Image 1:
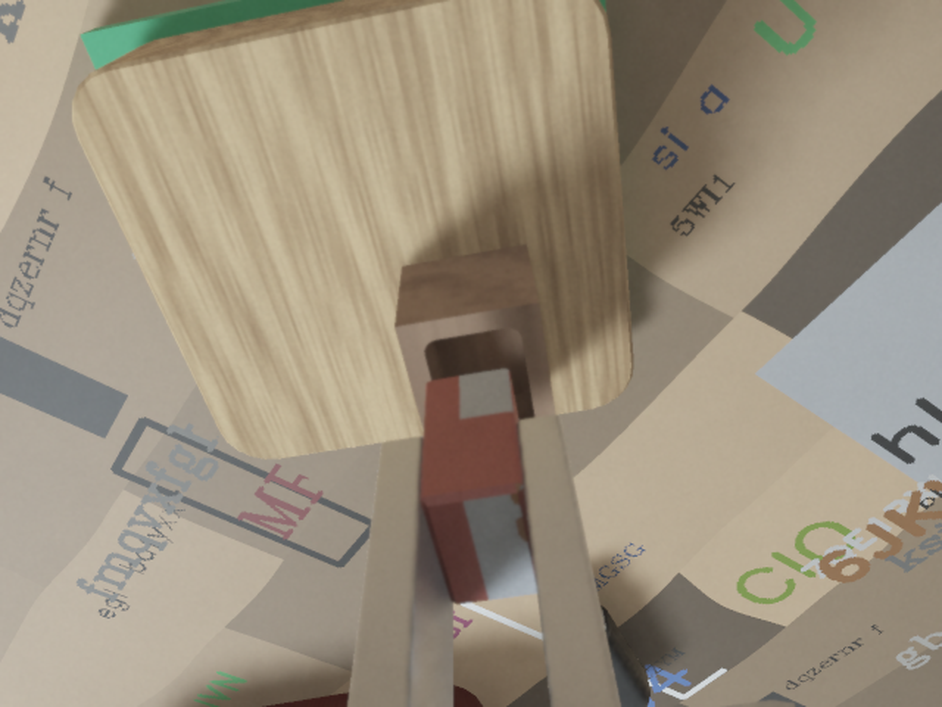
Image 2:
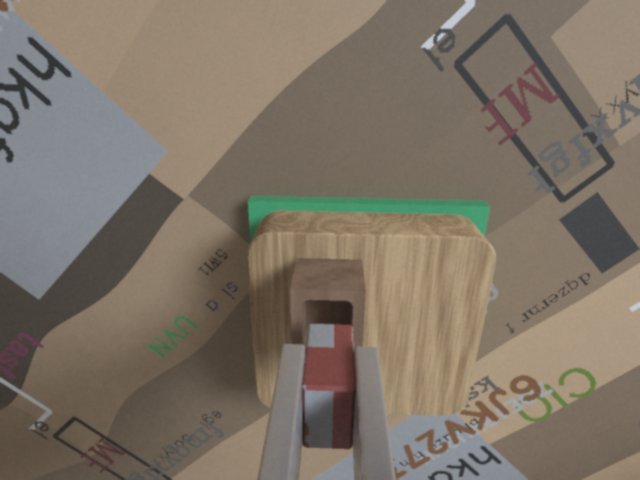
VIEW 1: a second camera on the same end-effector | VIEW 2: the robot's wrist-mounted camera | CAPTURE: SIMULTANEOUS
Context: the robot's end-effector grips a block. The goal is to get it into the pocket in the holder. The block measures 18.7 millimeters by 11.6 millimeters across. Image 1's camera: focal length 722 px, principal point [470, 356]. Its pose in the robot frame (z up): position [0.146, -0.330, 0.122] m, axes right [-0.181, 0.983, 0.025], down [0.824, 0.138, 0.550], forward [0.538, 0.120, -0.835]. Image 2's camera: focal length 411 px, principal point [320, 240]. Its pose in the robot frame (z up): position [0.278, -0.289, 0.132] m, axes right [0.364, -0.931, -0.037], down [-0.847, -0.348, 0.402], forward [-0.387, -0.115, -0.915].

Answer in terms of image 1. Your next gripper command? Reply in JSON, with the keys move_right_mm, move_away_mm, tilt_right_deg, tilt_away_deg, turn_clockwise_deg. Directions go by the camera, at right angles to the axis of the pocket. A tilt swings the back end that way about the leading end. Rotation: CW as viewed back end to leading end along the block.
{"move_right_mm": 0.9, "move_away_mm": 0.4, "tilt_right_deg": 0, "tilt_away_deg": 0, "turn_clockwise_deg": 0}
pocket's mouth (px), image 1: [482, 392]
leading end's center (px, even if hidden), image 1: [478, 424]
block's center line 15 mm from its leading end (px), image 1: [482, 499]
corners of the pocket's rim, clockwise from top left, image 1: [421, 342], [519, 325], [538, 438], [450, 452]
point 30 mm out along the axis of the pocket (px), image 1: [492, 543]
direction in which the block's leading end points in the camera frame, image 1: [-0.02, -0.55, 0.83]
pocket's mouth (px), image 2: [327, 331]
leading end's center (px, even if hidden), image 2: [329, 351]
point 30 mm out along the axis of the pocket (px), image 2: [324, 413]
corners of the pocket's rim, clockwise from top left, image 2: [301, 299], [353, 300], [350, 362], [302, 360]
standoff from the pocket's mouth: 8.0 mm
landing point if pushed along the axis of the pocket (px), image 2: [330, 333]
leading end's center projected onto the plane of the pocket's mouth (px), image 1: [476, 391]

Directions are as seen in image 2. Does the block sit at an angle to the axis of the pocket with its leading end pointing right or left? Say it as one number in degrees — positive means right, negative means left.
0

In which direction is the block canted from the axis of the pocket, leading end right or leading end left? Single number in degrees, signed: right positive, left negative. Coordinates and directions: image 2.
0
